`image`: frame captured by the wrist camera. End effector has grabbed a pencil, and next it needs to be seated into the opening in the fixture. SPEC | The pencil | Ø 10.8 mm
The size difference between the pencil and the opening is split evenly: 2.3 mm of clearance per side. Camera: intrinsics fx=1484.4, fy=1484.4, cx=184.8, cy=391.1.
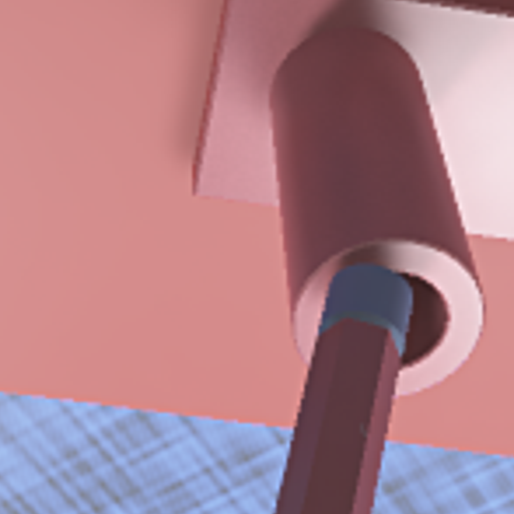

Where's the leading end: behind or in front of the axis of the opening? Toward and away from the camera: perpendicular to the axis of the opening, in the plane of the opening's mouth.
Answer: In front
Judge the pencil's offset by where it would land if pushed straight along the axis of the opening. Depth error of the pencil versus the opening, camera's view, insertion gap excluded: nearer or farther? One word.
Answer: nearer
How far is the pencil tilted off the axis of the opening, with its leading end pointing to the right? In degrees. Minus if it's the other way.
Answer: 16
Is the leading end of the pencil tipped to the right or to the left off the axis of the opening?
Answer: Right
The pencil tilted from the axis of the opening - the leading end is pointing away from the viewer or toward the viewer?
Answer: Toward
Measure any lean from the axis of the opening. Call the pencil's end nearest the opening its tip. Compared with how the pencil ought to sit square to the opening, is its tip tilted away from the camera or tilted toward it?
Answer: Toward it
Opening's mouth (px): (388, 322)
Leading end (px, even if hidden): (371, 289)
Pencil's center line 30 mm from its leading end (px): (332, 470)
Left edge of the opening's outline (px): (330, 333)
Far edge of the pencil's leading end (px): (377, 313)
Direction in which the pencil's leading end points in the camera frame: [0.23, -0.74, 0.63]
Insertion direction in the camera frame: [0.00, -0.61, 0.79]
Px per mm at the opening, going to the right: 7.7
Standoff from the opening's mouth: 1.5 mm
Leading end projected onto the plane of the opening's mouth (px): (370, 282)
